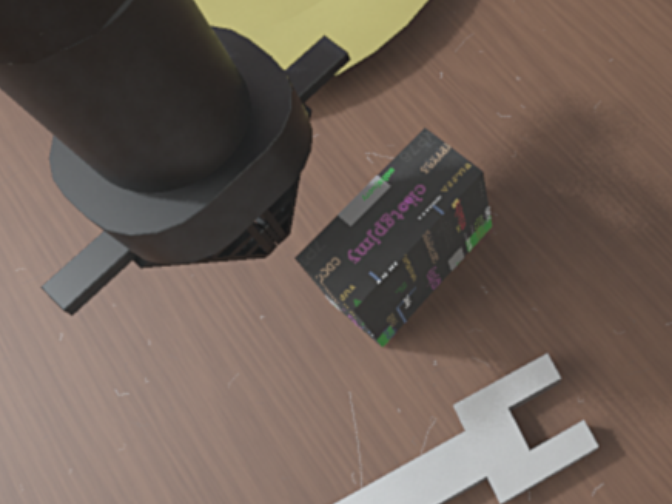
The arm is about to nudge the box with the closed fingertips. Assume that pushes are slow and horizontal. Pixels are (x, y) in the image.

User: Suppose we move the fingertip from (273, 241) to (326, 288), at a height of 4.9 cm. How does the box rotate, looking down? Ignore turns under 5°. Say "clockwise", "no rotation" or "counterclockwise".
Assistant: counterclockwise
